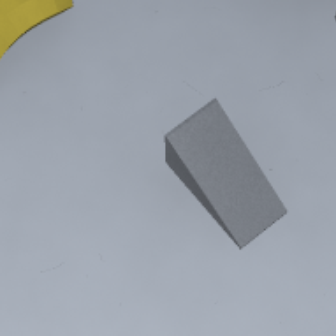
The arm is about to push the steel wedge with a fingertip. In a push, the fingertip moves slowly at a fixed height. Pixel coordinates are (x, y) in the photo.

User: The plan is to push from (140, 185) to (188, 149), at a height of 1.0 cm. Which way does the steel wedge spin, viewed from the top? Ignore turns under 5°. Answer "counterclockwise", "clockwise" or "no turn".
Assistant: clockwise

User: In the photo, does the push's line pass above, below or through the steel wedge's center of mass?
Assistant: Above it

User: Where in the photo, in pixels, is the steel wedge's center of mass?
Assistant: (216, 166)
